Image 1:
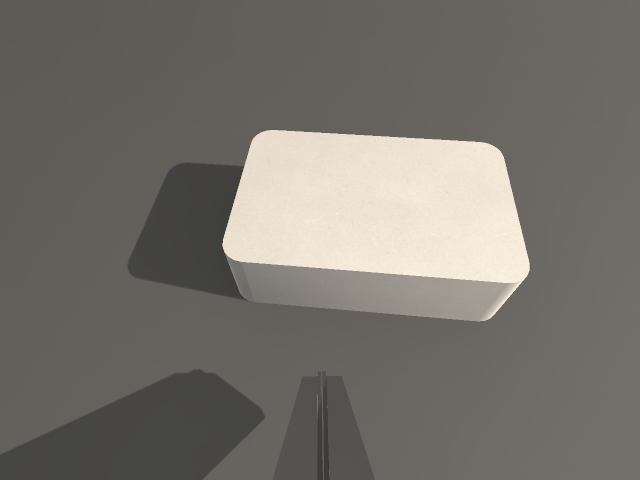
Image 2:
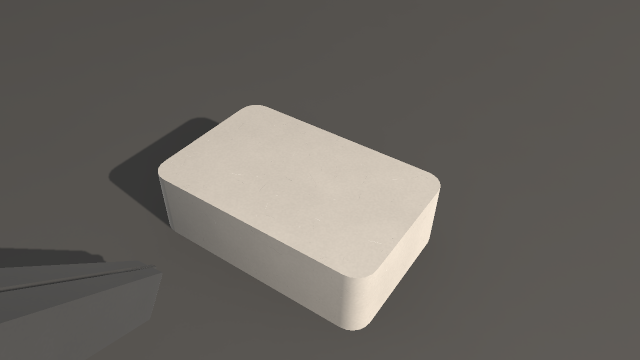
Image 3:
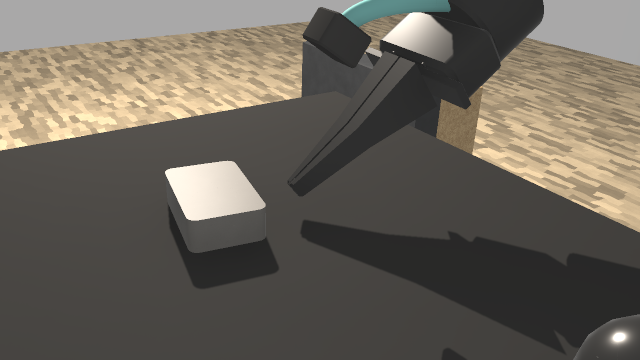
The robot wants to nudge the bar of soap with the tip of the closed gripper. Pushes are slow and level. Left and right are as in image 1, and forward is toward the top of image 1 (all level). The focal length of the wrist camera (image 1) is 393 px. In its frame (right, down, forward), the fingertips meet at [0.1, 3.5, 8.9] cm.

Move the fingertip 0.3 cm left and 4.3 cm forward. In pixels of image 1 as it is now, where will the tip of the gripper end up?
[311, 240]

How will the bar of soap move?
It slides, and turns clockwise by about 15° (seen from above).

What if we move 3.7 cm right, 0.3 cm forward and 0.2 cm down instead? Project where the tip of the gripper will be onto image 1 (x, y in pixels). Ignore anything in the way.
[481, 384]

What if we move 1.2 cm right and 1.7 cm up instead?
[385, 373]

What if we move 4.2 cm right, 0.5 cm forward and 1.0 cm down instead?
[487, 385]
